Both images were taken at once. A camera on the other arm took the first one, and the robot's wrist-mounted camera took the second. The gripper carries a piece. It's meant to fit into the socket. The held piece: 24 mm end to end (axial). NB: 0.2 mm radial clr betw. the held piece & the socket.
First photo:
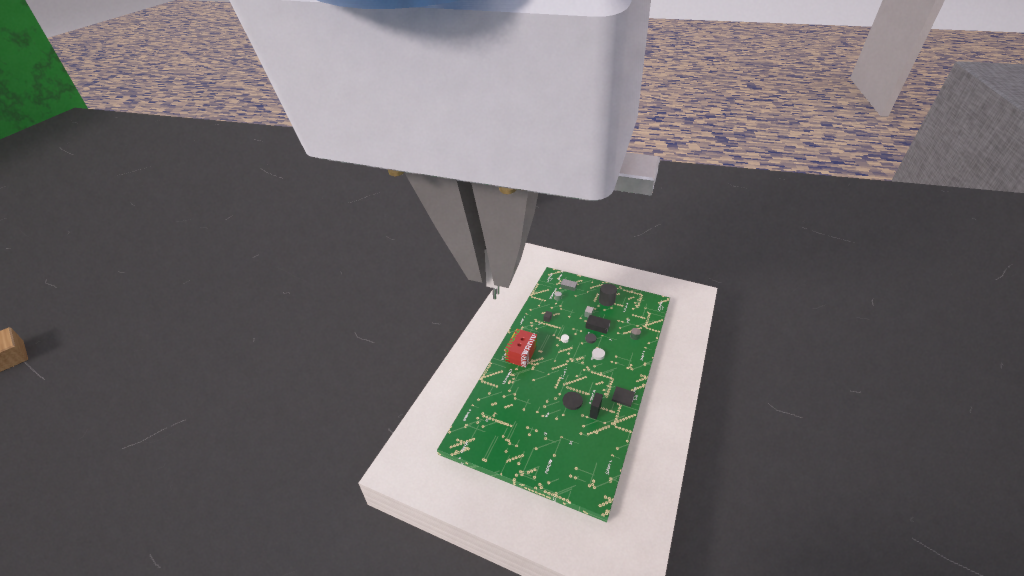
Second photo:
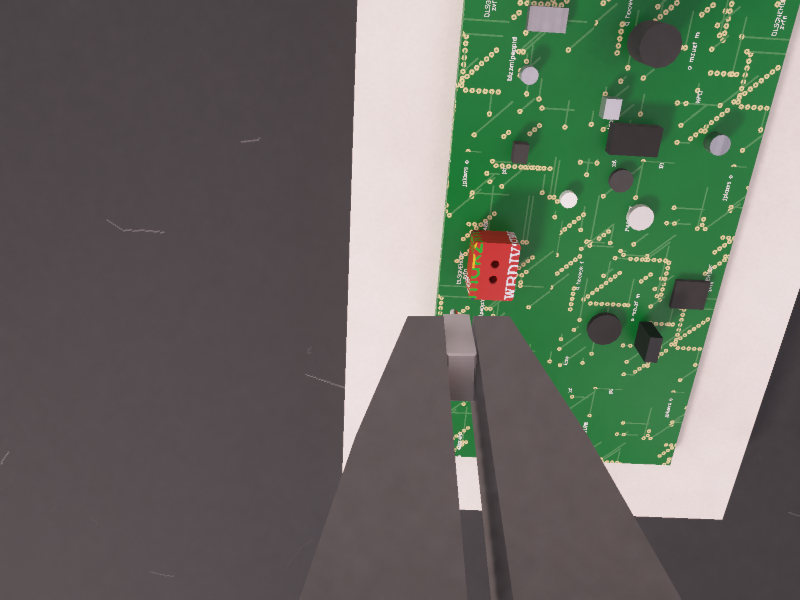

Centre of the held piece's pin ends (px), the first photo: [496, 296]
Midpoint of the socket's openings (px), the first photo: [521, 341]
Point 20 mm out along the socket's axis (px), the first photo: [521, 307]
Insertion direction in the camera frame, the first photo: [0.02, 0.76, 0.65]
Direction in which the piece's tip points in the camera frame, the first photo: [0.01, 0.82, 0.57]
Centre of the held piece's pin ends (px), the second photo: [453, 321]
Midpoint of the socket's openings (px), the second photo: [494, 272]
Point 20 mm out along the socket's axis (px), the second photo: [508, 315]
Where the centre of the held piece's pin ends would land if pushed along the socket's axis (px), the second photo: [444, 271]
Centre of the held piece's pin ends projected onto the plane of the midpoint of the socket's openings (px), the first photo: [498, 335]
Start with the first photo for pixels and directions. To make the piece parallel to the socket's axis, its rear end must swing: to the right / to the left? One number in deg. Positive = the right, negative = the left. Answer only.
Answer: 0
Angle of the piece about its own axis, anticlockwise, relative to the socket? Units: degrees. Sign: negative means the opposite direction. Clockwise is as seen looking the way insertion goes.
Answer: 4
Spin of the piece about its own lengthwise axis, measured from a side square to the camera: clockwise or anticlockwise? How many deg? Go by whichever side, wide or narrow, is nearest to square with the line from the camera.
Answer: Unclear from this view: probably between 34° clockwise and 6° clockwise. I'd look again from closer, or from another side.
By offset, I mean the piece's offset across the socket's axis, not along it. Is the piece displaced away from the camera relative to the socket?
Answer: Yes
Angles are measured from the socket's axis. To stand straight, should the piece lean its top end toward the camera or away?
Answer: toward
